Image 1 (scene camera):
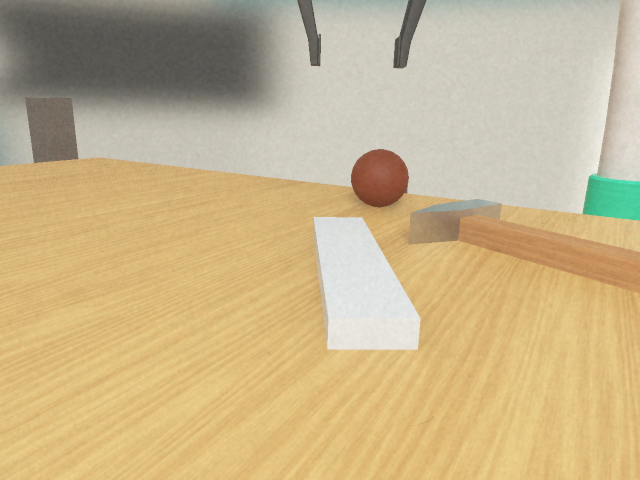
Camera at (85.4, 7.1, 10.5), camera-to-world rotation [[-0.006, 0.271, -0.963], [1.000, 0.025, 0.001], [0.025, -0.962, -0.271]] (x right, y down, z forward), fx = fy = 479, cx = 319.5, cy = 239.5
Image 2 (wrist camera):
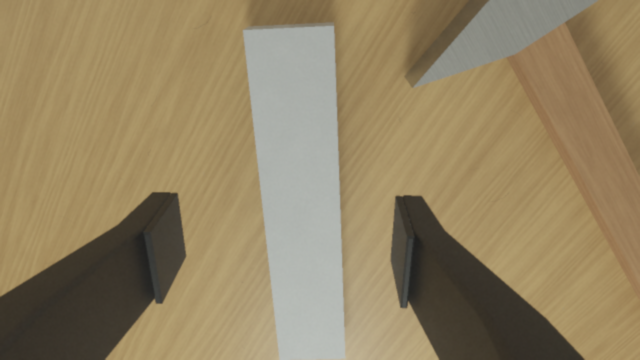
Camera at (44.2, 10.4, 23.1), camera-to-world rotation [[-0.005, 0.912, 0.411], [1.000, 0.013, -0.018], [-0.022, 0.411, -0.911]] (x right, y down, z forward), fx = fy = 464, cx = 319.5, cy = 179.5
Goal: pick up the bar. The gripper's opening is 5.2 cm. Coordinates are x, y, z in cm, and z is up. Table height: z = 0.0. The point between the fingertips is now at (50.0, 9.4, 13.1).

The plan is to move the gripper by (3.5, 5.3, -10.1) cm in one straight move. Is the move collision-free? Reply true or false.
true
